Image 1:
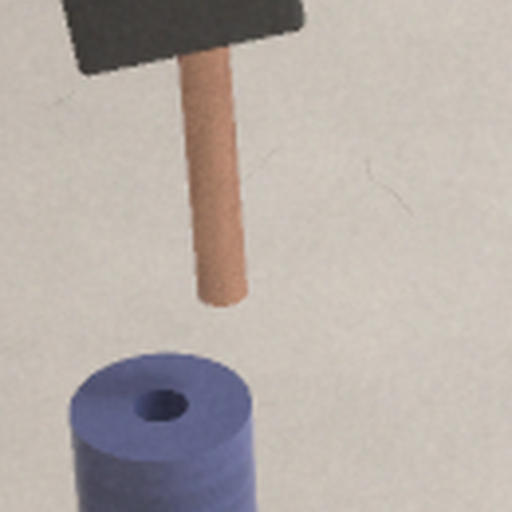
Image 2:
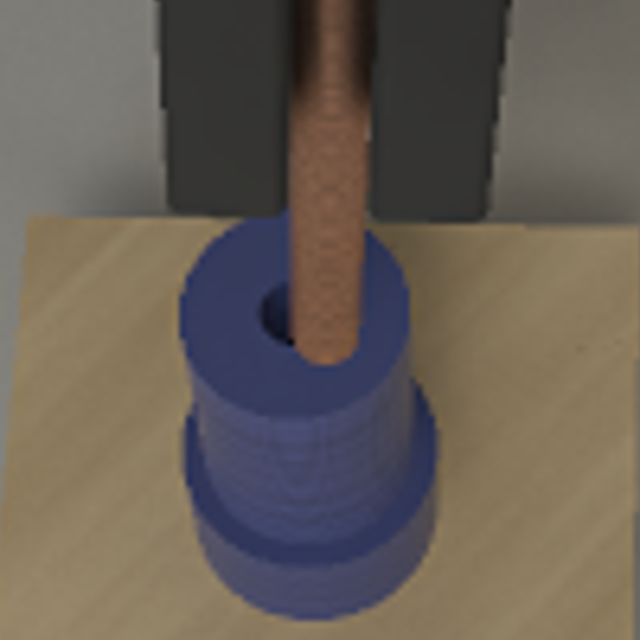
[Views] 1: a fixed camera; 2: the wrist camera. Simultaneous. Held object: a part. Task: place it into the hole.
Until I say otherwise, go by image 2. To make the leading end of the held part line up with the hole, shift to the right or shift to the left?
Left
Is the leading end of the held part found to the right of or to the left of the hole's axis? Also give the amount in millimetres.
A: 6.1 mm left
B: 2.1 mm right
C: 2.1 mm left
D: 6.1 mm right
B
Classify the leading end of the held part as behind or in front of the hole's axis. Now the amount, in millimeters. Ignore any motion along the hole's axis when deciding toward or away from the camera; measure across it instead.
7.0 mm in front
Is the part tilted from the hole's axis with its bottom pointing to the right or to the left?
Left
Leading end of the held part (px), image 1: (222, 293)
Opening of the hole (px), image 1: (160, 405)
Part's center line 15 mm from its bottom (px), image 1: (211, 154)
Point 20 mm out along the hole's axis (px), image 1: (148, 228)
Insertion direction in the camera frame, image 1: [0.04, 0.87, 0.49]
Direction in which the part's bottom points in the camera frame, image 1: [0.07, 0.89, 0.45]
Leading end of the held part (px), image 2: (325, 333)
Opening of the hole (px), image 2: (294, 312)
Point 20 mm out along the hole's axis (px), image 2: (279, 180)
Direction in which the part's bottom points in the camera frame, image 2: [0.02, 0.31, 0.95]
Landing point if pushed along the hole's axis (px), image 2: (331, 394)
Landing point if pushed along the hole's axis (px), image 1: (227, 381)
